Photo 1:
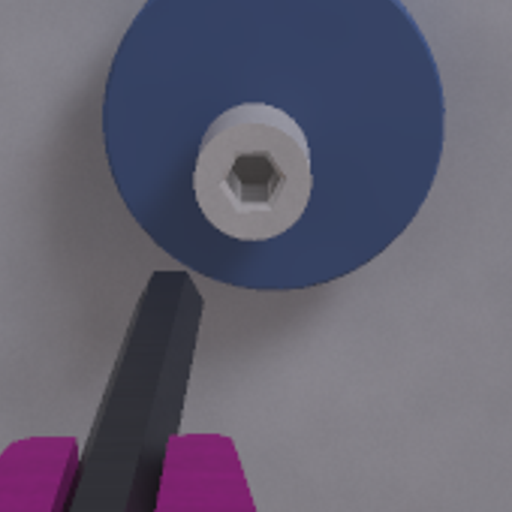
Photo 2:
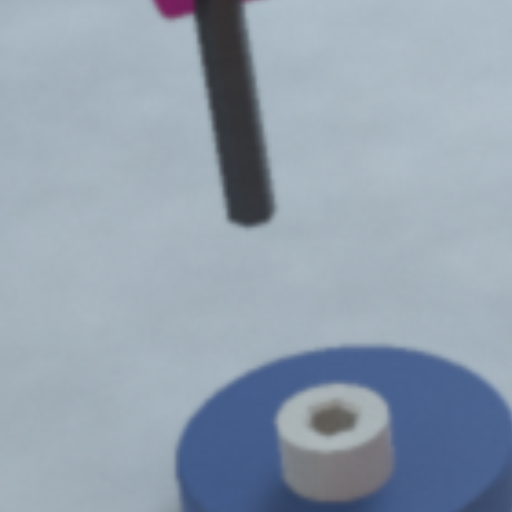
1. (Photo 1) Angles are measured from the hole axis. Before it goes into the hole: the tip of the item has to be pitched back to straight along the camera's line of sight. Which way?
Toward the lens

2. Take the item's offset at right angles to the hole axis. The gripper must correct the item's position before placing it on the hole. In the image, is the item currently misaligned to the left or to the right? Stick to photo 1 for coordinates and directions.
To the left

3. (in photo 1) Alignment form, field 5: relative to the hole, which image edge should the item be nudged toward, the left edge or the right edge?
Right edge
